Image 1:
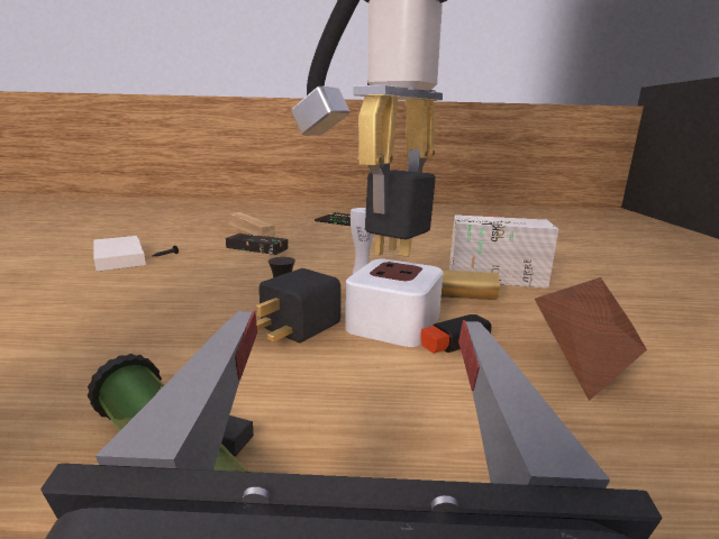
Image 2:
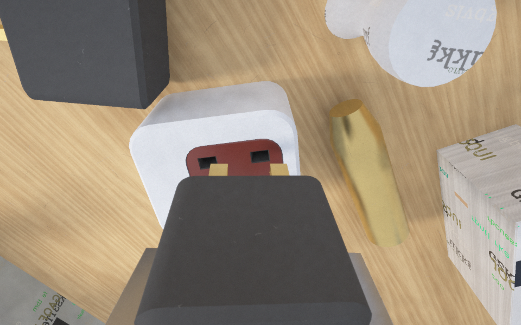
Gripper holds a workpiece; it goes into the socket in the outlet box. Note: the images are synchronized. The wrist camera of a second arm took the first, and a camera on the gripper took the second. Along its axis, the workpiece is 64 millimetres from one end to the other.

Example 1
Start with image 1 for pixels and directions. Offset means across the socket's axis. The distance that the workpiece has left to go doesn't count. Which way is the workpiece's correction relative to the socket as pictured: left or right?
Right
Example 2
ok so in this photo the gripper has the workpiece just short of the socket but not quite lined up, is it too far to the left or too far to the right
too far to the left
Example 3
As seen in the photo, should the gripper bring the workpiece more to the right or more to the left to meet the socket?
It should bring it more to the right.
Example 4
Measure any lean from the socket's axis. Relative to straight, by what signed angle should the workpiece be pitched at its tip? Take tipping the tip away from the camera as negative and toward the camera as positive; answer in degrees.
-2°
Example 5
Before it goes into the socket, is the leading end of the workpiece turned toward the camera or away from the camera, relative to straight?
toward
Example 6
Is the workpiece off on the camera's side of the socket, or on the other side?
the other side
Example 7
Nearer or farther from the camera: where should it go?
nearer
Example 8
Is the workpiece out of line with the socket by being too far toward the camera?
No
